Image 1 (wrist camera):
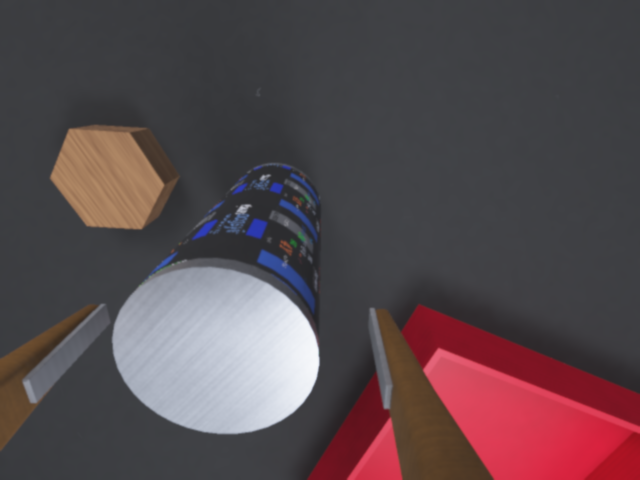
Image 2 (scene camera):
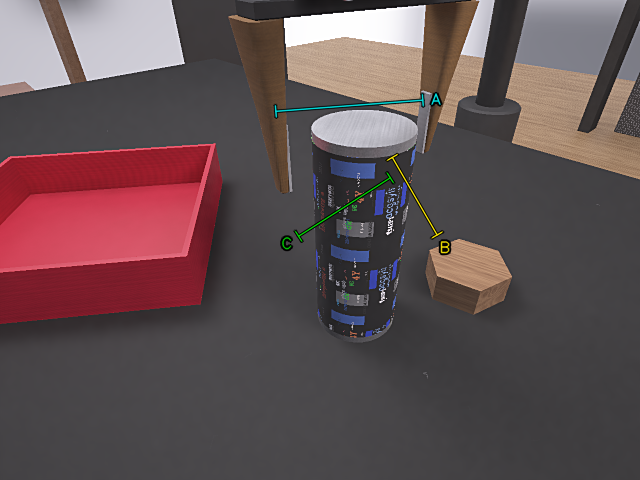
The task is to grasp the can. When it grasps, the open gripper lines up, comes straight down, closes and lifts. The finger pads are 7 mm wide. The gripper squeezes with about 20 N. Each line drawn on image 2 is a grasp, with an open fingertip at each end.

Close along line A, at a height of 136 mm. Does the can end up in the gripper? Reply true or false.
false
